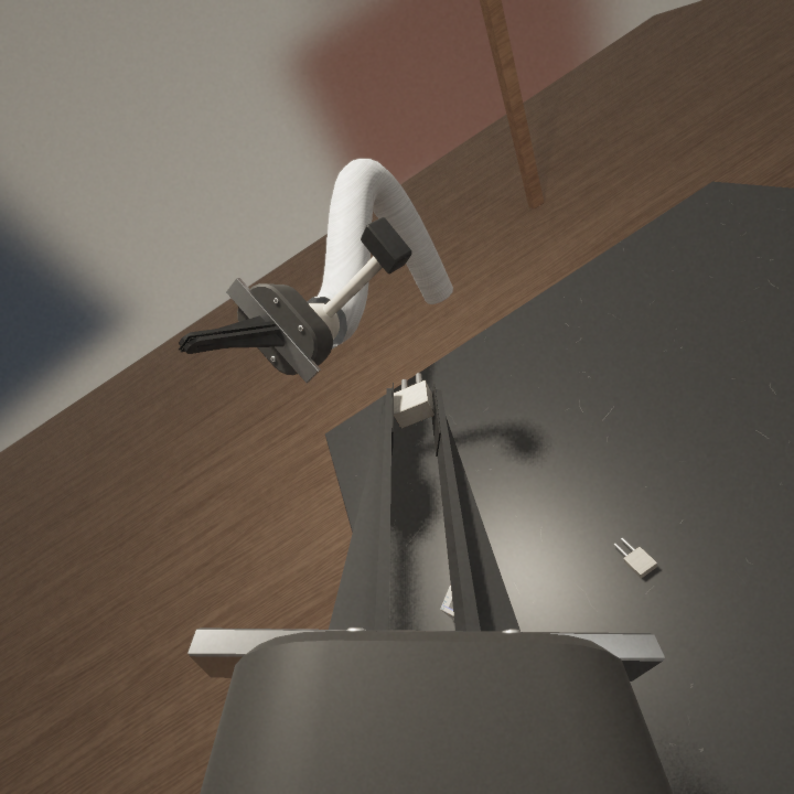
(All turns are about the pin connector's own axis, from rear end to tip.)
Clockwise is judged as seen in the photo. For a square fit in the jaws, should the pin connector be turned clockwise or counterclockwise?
Clockwise
